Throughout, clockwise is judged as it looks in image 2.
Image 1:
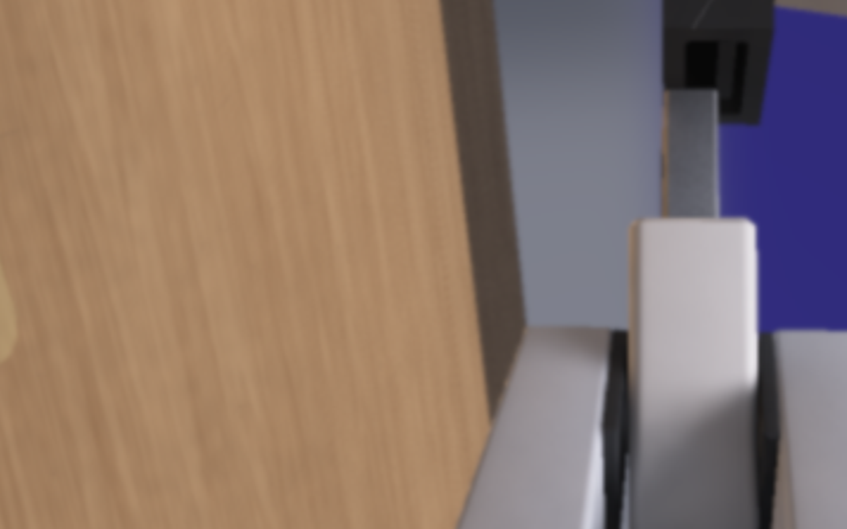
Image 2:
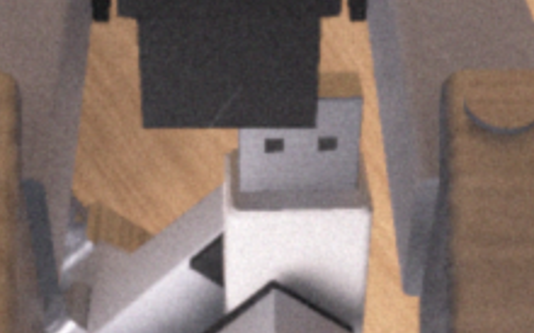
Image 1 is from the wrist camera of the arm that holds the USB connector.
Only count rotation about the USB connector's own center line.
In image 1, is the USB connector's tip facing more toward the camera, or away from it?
away
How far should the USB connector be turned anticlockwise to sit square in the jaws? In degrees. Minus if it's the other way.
-2
